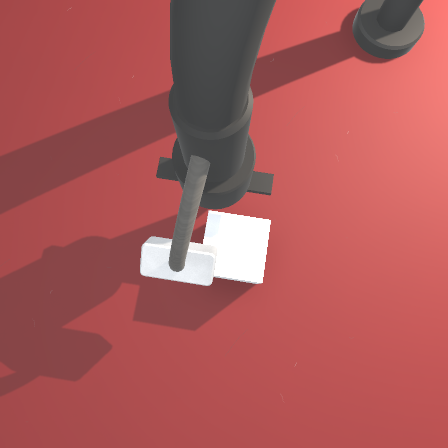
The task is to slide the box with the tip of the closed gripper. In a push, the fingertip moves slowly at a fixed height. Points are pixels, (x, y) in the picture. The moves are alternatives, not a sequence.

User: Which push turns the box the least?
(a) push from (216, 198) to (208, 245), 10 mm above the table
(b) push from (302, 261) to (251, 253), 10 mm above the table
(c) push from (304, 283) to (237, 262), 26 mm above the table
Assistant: (b)
